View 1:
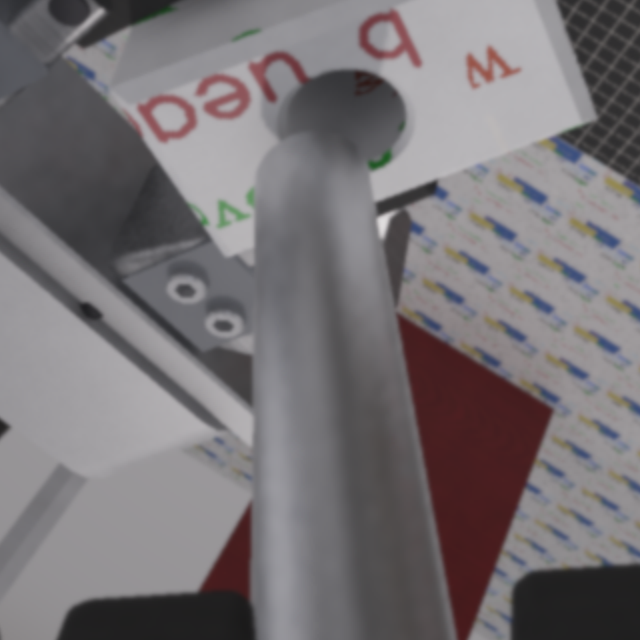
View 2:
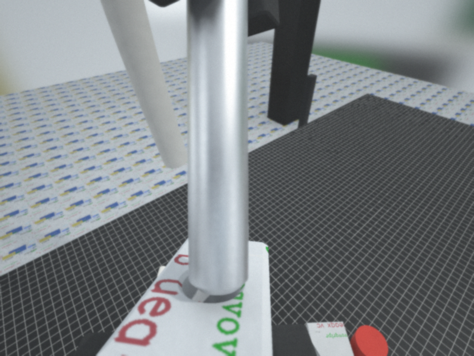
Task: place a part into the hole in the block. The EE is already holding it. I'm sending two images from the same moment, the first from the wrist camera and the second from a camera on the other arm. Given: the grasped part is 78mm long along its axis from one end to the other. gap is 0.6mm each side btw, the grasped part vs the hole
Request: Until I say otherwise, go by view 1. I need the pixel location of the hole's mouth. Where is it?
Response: [347, 123]

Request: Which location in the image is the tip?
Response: [311, 171]

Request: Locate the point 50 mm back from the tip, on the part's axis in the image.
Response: [350, 608]

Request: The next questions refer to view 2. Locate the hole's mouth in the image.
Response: [211, 281]

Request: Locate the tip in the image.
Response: [219, 284]

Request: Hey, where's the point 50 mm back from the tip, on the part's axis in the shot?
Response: [217, 32]

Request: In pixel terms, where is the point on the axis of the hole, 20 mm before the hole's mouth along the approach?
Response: [216, 194]

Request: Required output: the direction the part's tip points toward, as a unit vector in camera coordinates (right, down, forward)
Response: [0.01, 1.00, 0.02]

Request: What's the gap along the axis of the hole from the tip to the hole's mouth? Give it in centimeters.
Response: 0.3 cm

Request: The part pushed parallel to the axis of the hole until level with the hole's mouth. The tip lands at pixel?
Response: [218, 296]

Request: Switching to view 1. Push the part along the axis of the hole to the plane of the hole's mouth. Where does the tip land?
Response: [312, 155]

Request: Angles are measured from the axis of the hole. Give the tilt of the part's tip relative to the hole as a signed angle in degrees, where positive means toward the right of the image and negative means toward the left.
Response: -5°

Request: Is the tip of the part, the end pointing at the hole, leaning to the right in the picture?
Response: No

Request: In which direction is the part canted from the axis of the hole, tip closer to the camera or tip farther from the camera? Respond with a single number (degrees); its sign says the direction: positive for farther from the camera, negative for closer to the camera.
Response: 8

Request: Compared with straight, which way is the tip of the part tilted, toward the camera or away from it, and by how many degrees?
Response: Away from the camera, 8°

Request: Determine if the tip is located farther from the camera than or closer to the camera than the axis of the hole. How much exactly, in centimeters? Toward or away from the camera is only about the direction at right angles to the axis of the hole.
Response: Farther, 0.4 cm

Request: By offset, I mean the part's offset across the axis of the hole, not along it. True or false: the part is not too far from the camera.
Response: False

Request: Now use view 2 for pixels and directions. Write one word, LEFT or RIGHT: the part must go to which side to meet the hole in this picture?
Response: LEFT
